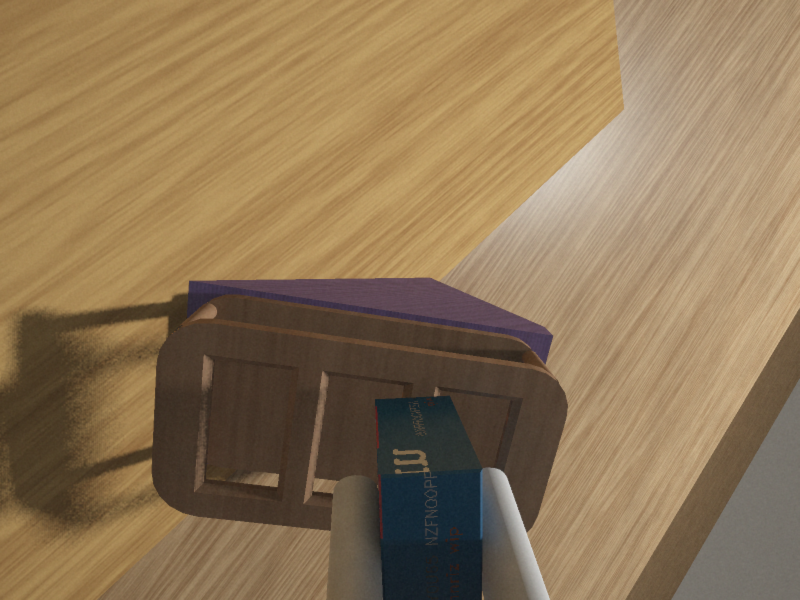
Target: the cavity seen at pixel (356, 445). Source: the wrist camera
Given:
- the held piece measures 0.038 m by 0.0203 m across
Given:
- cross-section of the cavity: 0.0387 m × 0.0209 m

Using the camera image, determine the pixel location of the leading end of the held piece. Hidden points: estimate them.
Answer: (413, 461)

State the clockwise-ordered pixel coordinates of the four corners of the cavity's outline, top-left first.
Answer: (328, 378), (405, 388), (382, 507), (311, 499)

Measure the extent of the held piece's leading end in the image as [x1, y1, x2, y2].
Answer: [376, 396, 448, 524]

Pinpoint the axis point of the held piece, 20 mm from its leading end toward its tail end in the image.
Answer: (421, 503)

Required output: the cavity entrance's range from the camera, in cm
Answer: 14.7 cm

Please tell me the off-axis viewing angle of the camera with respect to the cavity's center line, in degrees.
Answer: 32

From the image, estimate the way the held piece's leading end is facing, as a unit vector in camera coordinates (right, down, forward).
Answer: [-0.07, -0.17, 0.98]

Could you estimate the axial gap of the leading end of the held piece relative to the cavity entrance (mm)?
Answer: 3.8

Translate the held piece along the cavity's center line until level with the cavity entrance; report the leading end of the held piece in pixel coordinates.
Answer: (412, 453)

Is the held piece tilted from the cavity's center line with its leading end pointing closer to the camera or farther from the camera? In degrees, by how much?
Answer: 6° farther

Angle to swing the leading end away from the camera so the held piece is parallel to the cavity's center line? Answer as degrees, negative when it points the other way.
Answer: -6

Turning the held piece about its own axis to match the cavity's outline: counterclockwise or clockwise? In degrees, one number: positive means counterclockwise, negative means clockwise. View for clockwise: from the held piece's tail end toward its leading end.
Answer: -11

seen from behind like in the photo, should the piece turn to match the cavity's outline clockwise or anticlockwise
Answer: clockwise

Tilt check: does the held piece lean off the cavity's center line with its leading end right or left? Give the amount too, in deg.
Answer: 1° left

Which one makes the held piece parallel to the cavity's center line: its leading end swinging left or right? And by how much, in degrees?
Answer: 1° right

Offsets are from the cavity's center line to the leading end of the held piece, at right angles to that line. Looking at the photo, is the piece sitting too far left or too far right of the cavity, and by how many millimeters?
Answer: Too far right, 15.7 mm

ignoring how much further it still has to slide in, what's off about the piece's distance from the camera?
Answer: it's too far

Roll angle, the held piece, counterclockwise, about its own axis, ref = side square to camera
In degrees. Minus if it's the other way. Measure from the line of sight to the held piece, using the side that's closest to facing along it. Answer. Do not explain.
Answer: -9

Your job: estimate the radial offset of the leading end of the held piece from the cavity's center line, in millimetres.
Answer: 16.1
